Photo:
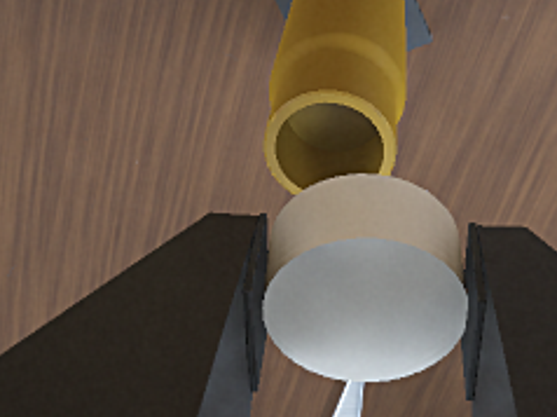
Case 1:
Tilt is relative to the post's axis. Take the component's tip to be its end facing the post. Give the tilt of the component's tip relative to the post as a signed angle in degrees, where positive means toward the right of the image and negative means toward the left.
-2.6°

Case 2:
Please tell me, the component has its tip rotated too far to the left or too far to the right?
Too far to the left.

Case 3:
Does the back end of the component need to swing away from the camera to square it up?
No

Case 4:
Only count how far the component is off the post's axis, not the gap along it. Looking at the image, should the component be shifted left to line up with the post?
Yes
